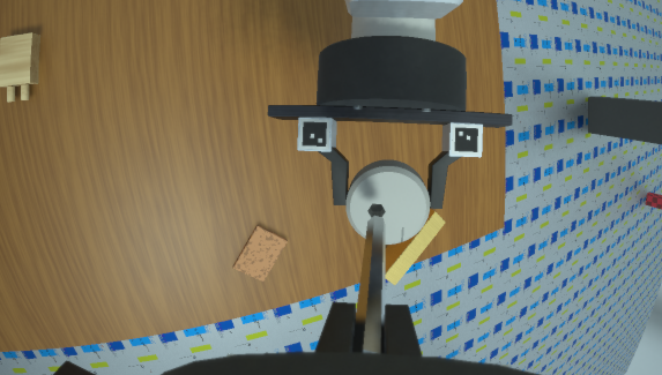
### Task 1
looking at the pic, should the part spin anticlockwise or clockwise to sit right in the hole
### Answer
anticlockwise
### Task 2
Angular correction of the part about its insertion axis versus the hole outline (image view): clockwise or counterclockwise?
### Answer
counterclockwise
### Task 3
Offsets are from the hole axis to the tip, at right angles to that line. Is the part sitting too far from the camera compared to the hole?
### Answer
No
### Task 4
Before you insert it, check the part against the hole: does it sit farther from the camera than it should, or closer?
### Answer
Closer
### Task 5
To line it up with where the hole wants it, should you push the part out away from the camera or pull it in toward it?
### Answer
Push out
